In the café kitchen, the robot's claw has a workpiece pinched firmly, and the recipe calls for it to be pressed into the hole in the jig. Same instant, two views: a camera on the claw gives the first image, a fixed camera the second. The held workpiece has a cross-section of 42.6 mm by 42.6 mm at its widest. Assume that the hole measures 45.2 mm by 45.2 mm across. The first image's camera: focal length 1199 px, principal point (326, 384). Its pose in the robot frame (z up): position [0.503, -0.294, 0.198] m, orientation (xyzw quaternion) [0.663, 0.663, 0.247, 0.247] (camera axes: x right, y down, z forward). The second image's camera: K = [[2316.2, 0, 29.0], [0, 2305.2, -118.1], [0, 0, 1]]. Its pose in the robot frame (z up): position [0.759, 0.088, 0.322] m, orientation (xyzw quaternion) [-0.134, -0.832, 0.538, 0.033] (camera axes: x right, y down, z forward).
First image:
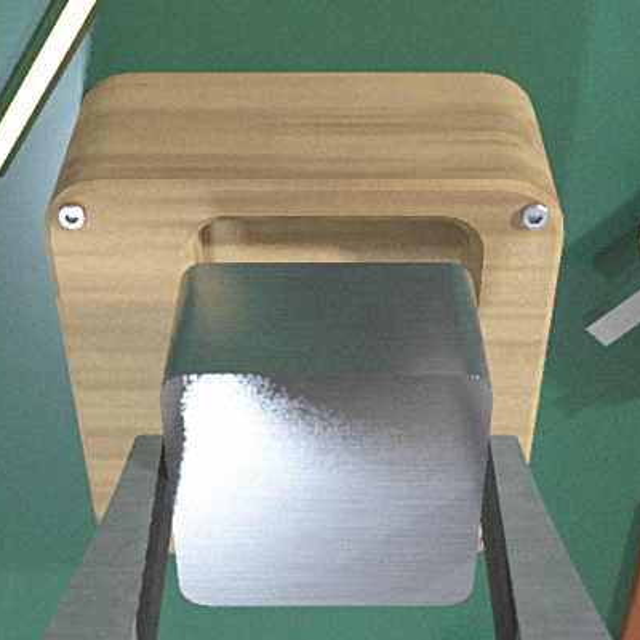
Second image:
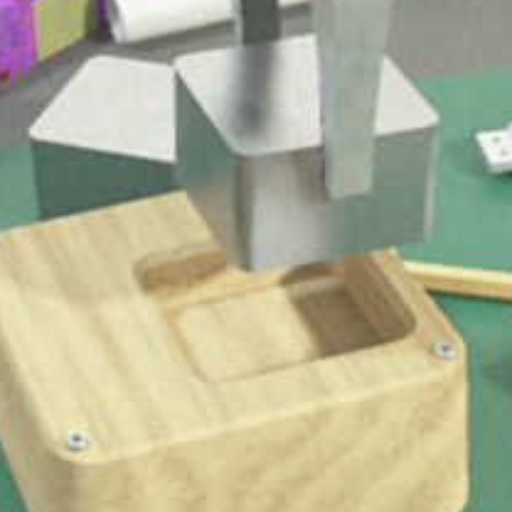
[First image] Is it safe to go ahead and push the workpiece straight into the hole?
No. Tilt the workpiece's rear end 3° to the far side, pivoting on its leading end. Move the workpiece 7.9 mm to the far side. Then push it straight in.
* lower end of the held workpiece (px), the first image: (326, 380)
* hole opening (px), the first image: (331, 338)
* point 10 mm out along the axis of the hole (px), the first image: (332, 375)
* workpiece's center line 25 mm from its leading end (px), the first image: (326, 490)
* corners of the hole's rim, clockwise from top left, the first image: (189, 226), (474, 226), (454, 434), (208, 434)
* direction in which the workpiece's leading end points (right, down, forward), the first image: [0.00, -0.61, 0.79]
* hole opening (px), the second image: (270, 295)
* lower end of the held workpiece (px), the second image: (300, 202)
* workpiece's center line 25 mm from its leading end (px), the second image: (302, 96)
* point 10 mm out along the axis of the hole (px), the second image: (268, 255)
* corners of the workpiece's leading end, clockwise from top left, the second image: (169, 168), (357, 136), (439, 239), (237, 275)
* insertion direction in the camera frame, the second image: [0.09, 0.90, 0.42]
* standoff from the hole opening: 20.3 mm
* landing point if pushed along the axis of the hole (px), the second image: (304, 284)
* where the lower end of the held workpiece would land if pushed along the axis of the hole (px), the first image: (326, 301)
